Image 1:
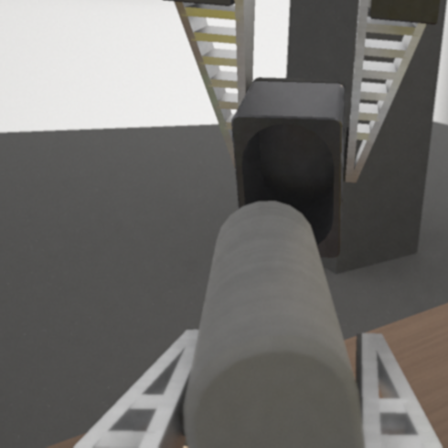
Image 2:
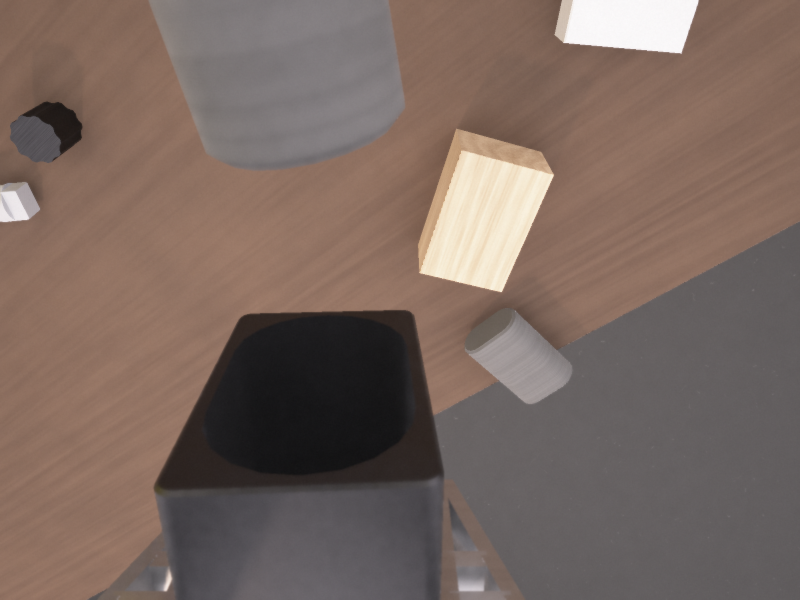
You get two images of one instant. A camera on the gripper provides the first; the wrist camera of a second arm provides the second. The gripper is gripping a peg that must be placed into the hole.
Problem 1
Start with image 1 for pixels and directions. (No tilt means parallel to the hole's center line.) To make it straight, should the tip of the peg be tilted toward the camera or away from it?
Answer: The tip should be tilted 15° toward the camera.
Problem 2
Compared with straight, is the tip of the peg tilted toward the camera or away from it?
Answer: The tip is tilted 15° away from the camera.
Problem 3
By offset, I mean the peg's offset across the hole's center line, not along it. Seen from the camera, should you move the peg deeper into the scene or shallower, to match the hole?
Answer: Shallower
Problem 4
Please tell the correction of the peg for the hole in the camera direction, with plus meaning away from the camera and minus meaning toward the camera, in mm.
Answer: -3.1 mm
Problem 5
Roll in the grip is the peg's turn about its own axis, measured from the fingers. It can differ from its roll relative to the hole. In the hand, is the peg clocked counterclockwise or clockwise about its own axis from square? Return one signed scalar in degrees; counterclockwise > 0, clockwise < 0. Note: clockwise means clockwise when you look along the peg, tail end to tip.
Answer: 8
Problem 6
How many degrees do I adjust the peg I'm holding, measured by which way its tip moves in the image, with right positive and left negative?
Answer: 7°
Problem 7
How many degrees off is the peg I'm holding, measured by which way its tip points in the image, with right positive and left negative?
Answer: -7°
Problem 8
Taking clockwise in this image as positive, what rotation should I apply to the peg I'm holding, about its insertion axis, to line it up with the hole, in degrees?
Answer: +7°
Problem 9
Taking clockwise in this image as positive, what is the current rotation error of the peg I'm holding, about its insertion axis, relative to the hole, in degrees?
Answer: -7°
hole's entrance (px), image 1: [288, 192]
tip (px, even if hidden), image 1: [271, 277]
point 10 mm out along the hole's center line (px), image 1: [284, 212]
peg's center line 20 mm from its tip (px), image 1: [274, 327]
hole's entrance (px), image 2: [316, 375]
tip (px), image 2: [304, 110]
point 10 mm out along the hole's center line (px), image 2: [312, 299]
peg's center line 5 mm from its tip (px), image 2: [291, 62]
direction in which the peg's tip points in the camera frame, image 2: [0.17, 0.80, 0.58]
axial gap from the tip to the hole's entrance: 0.0306 m
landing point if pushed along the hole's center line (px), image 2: [319, 363]
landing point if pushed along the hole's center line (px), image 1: [288, 202]
